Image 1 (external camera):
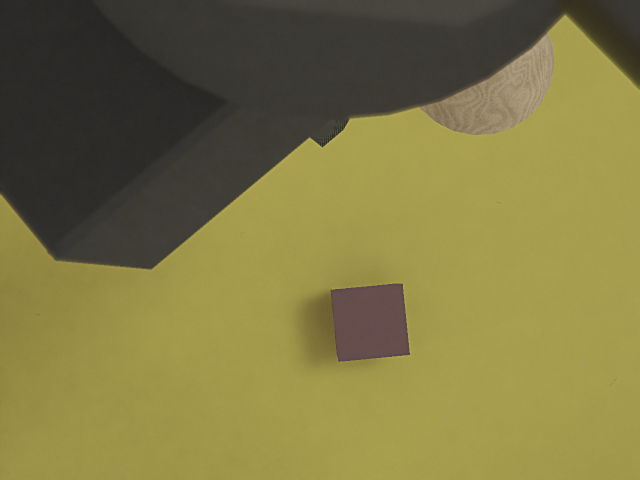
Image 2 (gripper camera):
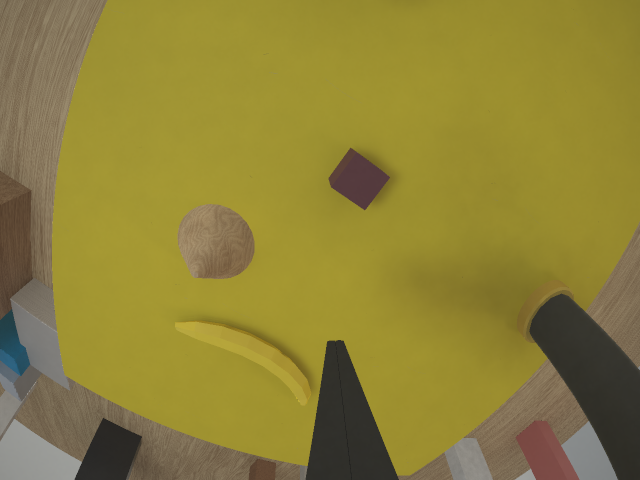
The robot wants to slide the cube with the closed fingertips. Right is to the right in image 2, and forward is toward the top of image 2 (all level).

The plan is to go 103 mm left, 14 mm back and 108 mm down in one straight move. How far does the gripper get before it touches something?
About 126 mm
